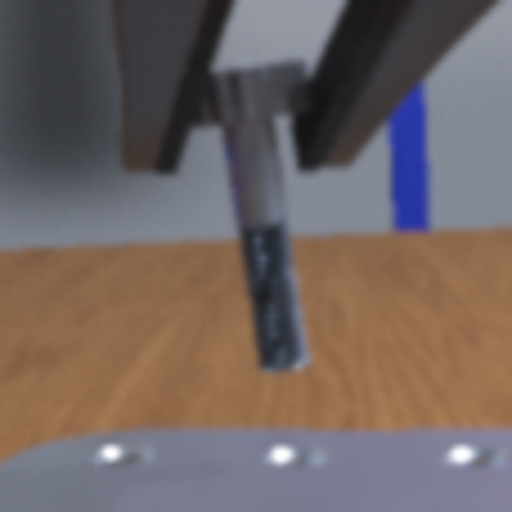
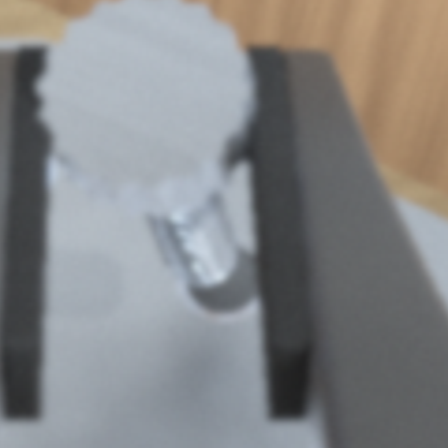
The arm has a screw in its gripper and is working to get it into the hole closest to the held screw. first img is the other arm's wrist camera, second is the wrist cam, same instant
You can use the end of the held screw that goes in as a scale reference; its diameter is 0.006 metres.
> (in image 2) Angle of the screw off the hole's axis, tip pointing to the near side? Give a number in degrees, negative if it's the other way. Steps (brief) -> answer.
Tip at [200, 251]
30 mm back along its center line: [149, 105]
If it were straight, that would be at [198, 96]
The difference has a component of 8.6 px to the near side
At about 13.49 px/mm, that's 8.6 / 13.49 = 0.6 mm
Its upper end leans asin(0.6 / 30) = 1° that way, so its tip points to the far side
=> -1
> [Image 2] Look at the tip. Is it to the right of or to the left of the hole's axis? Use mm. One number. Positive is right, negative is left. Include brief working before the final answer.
Tip at [200, 251], hole at [223, 274]
Gap along the axis ≈ 11.2 mm
Pushed straight in, it lands at [201, 298]
Its miss has a component of 22.1 px left
Scale that way ≈ 12.08 px/mm
Offset = 22.1 / 12.08 = 1.8 mm
=> -1.8
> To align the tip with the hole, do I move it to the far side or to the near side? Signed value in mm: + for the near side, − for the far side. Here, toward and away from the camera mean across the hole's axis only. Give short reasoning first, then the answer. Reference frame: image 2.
Image 2: tip at [200, 251], hole at [223, 274]
Image 1: tip at [284, 365], hole at [299, 457]
Let g be the gap along the axis, d the offset away from image 2's camera, and s the offset to the right in image 2
s ≈ -1.8 mm
In image 2 it looks 1.8 mm out along the axis: 0.34 g + 0.94 d + 0.01 s = 1.8
In image 1 it looks 10.2 mm out along the axis: 0.97 g + 0.25 d + 0.07 s = 10.2
Solving: g = 11.2 mm, d = -2.1 mm
=> -2.1
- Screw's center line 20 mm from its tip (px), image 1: [257, 186]
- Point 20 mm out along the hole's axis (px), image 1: [291, 282]
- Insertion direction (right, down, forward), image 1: [0.04, 0.99, 0.11]
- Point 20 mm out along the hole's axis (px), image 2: [224, 184]
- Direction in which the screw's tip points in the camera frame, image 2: [0.15, 0.41, 0.90]
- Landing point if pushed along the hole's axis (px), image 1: [288, 463]
